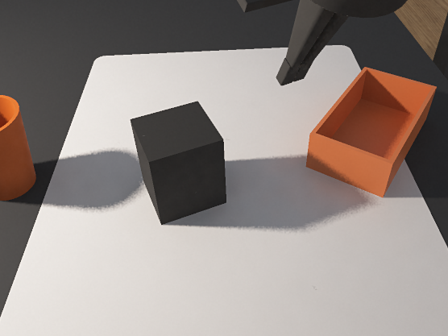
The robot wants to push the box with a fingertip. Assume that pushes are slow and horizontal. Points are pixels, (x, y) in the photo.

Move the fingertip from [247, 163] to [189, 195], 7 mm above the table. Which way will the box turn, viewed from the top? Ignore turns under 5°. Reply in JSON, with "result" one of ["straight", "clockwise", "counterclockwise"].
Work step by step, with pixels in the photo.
In the photo, it goes mostly left.
The center of mass is at [179, 162]. Projected to the push's height, it's at [183, 186].
The push's line passes below the center of mass.
Pushing left, below the center of mass, turns it clockwise.
Answer: {"result": "clockwise"}
